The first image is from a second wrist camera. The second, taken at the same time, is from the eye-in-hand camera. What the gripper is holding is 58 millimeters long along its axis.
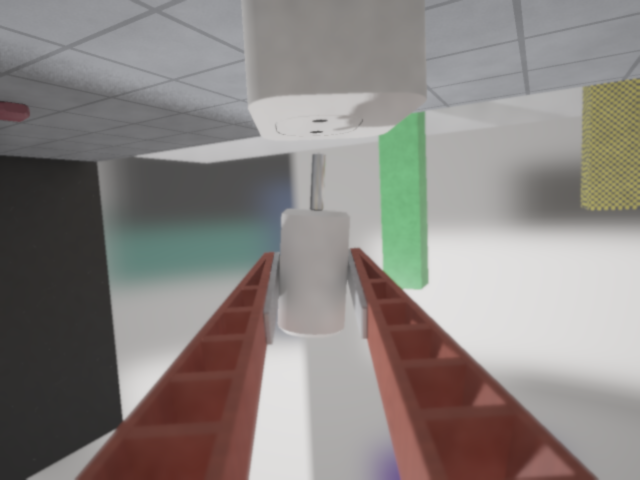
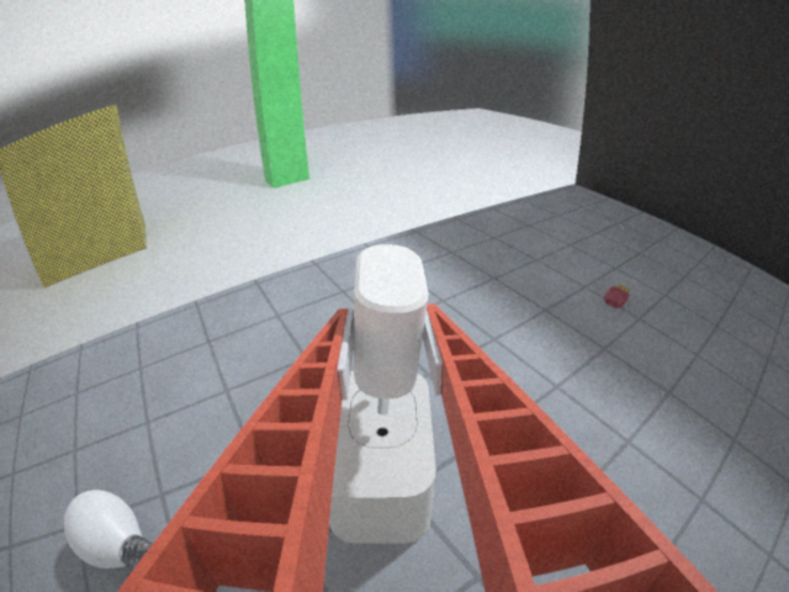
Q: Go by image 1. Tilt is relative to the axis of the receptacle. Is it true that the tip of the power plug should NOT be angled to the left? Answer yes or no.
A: no
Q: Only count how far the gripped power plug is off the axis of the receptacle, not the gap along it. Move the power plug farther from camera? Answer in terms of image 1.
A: No
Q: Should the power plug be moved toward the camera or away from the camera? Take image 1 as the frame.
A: toward the camera
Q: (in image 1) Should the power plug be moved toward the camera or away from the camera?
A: toward the camera
